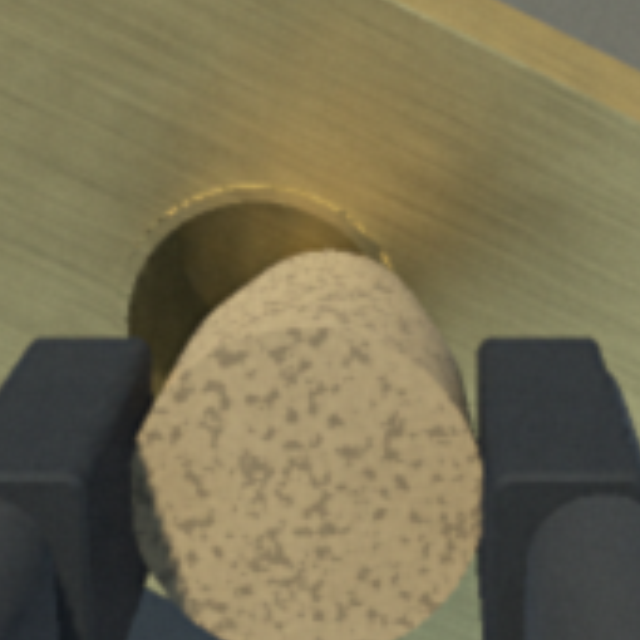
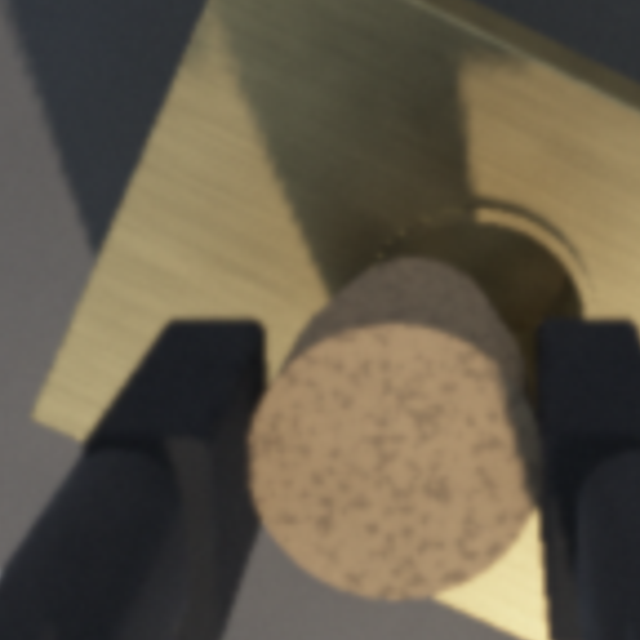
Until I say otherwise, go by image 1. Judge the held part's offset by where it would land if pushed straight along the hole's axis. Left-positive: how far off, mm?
-7.7 mm

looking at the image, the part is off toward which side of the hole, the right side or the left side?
the right side

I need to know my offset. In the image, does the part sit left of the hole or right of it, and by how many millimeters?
Right of it, 7.7 mm
